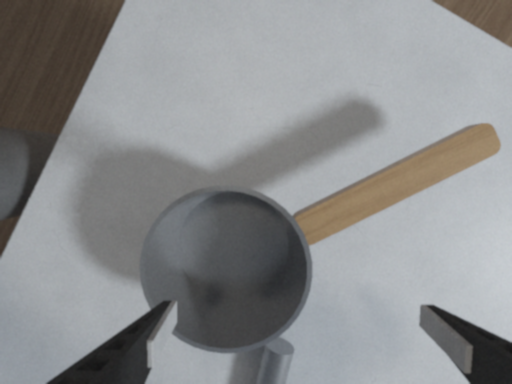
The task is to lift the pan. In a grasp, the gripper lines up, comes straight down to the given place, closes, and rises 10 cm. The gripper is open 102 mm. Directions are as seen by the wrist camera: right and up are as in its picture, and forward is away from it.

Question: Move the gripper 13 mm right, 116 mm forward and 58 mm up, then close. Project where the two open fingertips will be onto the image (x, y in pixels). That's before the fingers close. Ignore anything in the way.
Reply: (229, 182) and (360, 183)

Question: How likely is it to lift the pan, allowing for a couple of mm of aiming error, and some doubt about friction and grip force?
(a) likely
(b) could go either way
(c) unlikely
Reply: c

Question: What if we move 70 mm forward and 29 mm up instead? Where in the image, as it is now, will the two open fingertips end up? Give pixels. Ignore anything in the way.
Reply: (204, 226) and (363, 227)

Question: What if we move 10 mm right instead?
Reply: (201, 311) and (443, 314)
